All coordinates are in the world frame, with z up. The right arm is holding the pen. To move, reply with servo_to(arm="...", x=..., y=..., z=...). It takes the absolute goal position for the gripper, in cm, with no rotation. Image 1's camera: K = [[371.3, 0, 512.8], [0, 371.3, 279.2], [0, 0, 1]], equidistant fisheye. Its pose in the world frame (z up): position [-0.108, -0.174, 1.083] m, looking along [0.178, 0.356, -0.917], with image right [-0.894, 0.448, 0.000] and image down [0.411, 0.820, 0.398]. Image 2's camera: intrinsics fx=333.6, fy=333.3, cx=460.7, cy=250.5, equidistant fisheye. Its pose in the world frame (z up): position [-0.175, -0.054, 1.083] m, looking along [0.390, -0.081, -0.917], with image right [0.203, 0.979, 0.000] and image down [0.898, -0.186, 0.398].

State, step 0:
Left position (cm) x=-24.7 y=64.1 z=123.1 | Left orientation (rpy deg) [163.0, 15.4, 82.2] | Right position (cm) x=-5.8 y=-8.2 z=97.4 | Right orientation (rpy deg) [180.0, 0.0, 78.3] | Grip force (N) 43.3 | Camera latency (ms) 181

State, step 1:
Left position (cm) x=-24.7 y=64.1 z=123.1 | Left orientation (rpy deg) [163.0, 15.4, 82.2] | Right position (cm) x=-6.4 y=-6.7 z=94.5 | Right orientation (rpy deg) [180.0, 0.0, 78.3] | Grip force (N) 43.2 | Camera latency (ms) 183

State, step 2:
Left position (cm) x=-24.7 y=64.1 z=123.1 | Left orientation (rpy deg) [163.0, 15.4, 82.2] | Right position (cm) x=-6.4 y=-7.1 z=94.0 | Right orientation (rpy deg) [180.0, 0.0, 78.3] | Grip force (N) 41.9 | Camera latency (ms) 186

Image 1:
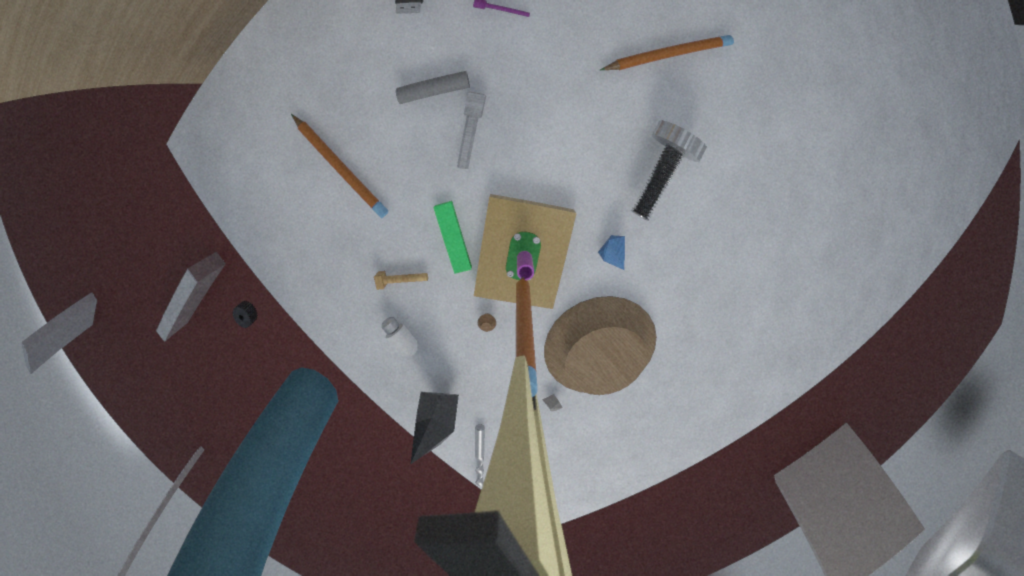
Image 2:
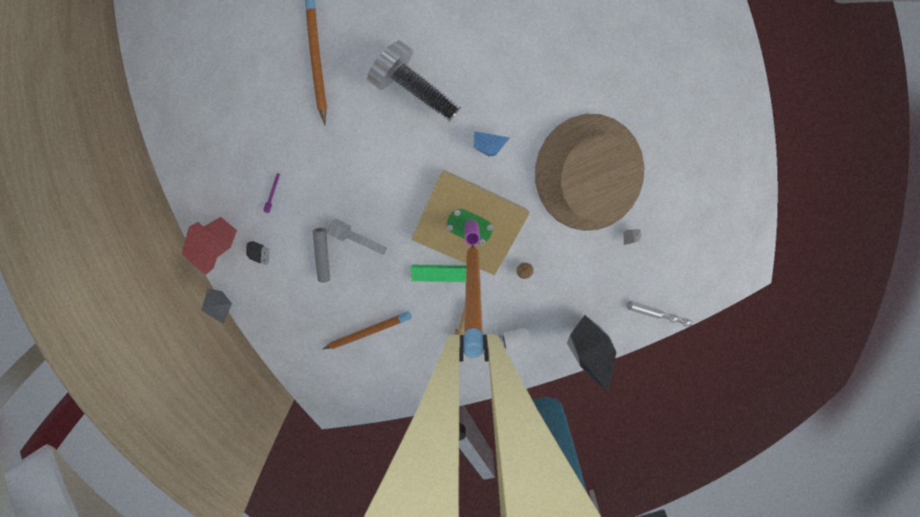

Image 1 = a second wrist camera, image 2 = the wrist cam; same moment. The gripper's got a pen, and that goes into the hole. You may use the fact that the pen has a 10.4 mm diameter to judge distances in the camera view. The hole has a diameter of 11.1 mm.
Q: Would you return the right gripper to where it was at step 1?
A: servo_to(arm="right", x=-6.4, y=-6.7, z=94.5)

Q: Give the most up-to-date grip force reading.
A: 41.9 N

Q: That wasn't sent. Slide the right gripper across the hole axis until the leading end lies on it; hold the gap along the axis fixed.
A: servo_to(arm="right", x=-6.7, y=-7.0, z=94.0)
